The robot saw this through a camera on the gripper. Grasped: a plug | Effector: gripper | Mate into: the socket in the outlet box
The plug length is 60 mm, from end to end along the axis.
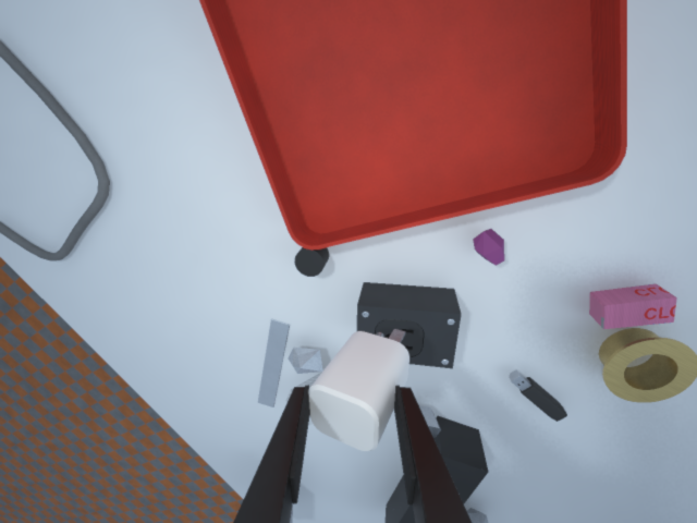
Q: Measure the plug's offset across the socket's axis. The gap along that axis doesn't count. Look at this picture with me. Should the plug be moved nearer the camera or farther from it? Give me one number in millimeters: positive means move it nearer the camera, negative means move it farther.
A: -16.6 mm

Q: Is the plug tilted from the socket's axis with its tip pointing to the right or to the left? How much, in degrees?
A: right, 16.9 degrees

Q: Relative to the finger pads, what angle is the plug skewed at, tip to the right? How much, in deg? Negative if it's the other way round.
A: +25.9

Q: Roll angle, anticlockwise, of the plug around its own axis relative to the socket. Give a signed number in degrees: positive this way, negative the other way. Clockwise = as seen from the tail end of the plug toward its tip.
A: 0.0

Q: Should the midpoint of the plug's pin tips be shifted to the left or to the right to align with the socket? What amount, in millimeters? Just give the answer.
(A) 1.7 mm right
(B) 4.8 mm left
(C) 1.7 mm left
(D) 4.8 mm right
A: D

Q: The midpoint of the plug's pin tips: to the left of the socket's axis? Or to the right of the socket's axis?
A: left
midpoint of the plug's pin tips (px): (390, 338)
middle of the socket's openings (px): (398, 338)
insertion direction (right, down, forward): [0.17, -0.40, 0.90]
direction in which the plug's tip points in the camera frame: [0.45, -0.37, 0.82]
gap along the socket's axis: 22.2 mm
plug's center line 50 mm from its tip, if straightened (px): (384, 411)
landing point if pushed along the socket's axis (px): (392, 316)
